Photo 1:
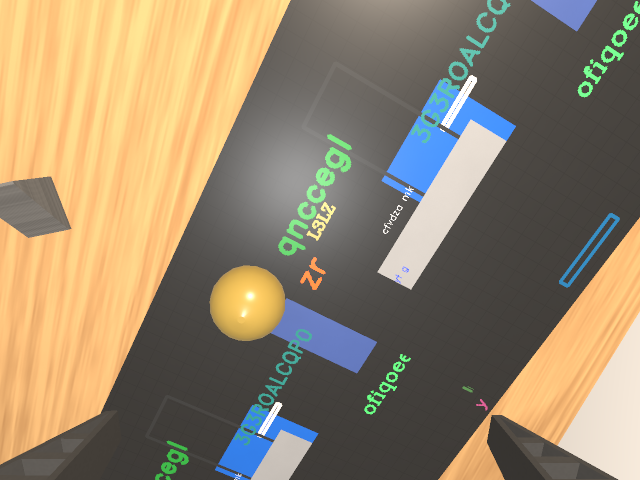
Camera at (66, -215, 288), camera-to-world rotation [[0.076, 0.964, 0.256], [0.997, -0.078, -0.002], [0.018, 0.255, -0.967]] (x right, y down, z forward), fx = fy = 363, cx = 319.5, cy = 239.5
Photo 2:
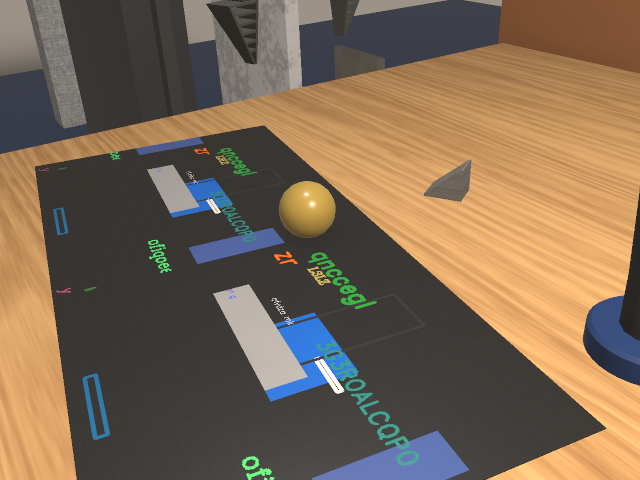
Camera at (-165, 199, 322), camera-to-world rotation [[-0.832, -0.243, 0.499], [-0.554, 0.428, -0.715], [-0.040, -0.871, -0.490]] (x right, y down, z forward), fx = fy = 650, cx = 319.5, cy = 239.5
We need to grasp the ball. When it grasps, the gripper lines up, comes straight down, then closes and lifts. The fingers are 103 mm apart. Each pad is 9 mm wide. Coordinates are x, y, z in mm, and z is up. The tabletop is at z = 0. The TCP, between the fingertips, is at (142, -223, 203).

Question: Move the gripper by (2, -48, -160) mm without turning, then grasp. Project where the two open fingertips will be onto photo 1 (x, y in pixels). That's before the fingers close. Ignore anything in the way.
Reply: (169, 262) and (315, 265)

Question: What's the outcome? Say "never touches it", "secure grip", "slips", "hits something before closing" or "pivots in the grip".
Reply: never touches it

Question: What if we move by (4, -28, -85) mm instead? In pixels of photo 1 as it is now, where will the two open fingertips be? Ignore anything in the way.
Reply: (154, 309) and (357, 312)
